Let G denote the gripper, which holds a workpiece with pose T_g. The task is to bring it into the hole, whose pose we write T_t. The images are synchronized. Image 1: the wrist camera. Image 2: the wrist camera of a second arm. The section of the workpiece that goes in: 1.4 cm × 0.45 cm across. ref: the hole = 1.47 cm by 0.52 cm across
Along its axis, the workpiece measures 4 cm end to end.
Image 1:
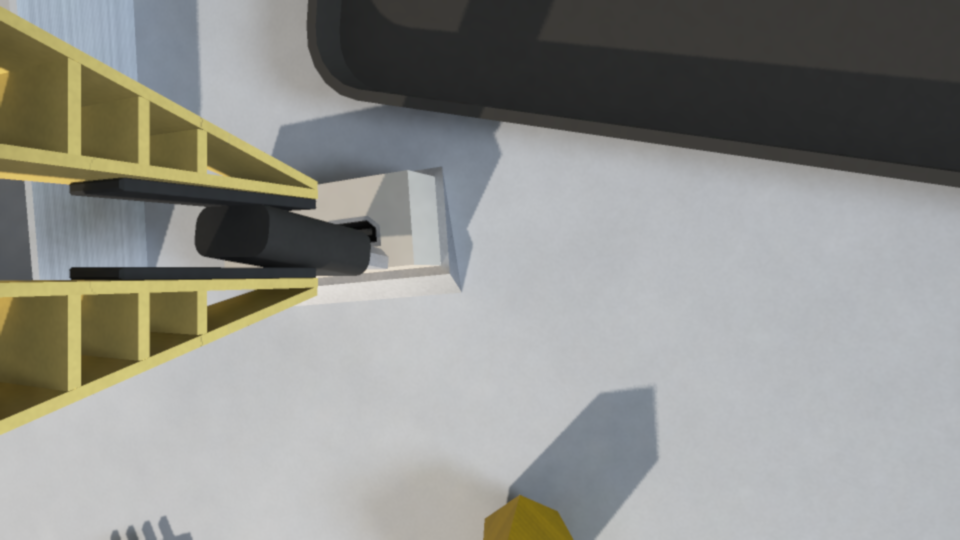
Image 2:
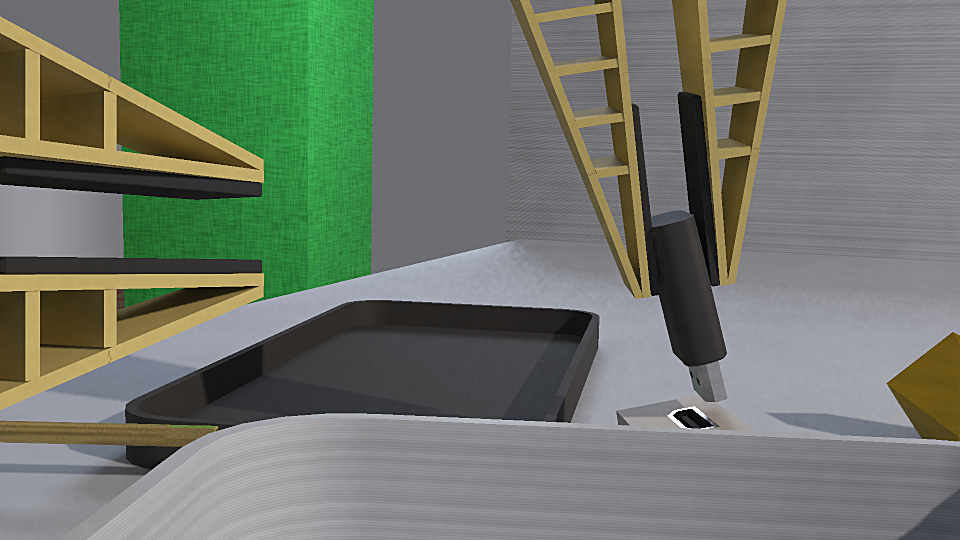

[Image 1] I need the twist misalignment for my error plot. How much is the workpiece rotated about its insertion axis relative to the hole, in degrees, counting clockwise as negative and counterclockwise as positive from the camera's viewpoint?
-4.9°
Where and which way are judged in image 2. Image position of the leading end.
[709, 393]
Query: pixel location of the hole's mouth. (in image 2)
[690, 419]
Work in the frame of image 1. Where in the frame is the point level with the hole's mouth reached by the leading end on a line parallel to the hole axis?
[370, 259]
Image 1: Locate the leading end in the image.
[362, 259]
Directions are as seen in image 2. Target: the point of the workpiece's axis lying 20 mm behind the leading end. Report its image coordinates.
[688, 306]
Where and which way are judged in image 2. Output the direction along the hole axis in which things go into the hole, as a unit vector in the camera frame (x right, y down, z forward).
[0.16, 0.98, 0.13]
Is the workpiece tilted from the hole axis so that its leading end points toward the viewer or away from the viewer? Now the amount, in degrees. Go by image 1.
1.2 deg toward
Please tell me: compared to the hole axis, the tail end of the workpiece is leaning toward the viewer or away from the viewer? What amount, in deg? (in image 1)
1.2 deg away
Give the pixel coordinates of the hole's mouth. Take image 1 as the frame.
[349, 233]
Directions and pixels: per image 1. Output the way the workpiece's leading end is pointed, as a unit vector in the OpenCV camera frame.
[0.44, 0.11, 0.89]
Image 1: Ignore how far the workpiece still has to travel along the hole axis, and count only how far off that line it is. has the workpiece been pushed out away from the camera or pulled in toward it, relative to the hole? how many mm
pulled in toward the camera, 6.2 mm
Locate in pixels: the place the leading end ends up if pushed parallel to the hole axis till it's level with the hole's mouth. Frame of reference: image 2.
[711, 407]
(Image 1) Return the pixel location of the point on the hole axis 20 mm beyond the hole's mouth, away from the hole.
[292, 228]
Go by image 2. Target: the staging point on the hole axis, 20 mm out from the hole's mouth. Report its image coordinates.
[678, 328]
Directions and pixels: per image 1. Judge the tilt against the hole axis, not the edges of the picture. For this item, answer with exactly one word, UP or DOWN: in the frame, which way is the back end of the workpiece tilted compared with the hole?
UP
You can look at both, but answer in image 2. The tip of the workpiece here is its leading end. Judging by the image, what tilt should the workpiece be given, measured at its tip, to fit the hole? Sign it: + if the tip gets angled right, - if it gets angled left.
-5.7°
